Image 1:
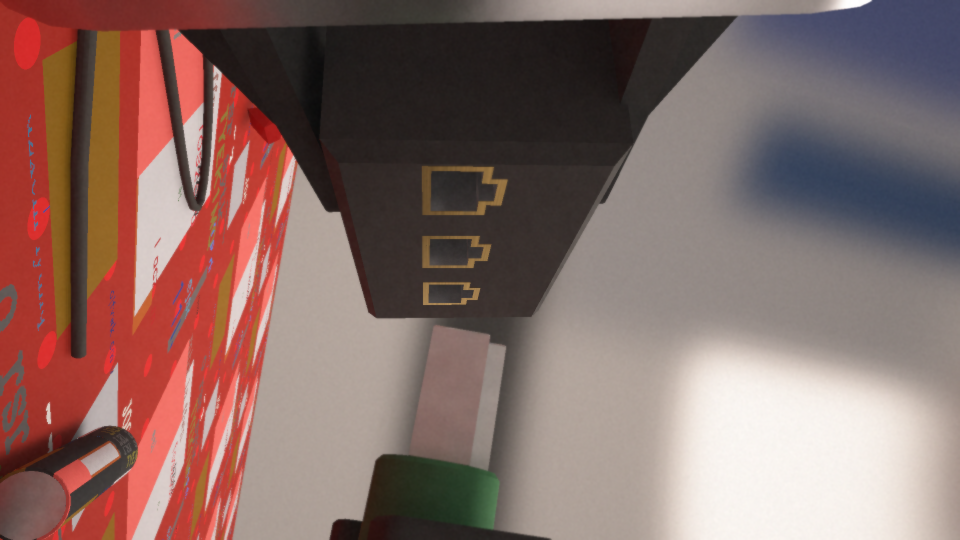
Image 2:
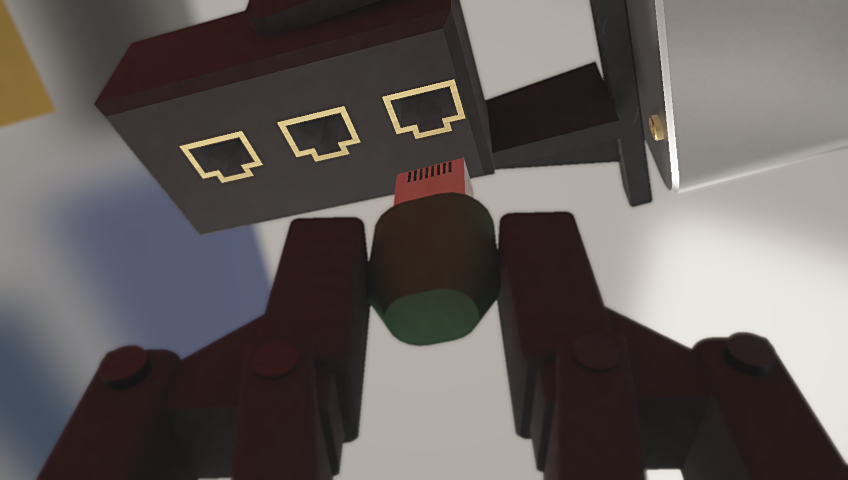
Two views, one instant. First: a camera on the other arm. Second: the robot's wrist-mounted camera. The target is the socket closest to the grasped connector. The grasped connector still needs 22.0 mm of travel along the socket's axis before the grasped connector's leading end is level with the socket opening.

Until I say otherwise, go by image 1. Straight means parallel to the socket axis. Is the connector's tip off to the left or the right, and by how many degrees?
The right, 11°

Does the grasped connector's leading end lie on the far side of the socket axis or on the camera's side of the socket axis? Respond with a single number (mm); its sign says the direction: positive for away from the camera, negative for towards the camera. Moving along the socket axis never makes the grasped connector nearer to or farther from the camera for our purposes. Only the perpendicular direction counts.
-2.0

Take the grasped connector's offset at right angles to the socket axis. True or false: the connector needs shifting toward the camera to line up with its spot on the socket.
False

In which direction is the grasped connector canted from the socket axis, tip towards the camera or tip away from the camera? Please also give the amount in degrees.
Away, 2 degrees

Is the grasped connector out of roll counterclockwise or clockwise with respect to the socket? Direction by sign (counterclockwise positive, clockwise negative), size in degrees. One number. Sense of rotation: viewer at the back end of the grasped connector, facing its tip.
1

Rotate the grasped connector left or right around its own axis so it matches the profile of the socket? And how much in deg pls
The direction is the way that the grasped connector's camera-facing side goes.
Right, 1 degree

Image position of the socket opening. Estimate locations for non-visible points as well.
(455, 192)

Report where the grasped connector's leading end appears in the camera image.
(460, 342)

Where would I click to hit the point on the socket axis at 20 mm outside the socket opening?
(458, 331)

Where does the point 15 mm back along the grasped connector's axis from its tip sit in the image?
(438, 467)

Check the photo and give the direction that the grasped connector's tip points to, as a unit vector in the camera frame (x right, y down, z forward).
[0.16, -0.91, 0.39]

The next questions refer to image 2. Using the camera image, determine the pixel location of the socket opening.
(424, 107)

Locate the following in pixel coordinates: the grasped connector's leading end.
(435, 181)

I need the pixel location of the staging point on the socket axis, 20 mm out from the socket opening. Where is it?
(424, 176)

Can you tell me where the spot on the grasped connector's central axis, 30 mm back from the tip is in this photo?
(432, 299)

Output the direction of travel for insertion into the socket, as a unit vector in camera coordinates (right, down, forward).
[0.00, -0.74, 0.68]

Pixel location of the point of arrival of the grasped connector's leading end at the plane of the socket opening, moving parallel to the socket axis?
(434, 105)

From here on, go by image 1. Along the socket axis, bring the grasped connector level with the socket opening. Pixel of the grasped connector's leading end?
(456, 185)

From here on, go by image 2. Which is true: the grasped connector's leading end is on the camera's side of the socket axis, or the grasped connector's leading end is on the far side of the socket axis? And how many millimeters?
Camera's side, 0.5 mm

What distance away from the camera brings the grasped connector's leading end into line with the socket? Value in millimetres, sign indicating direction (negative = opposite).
0.5
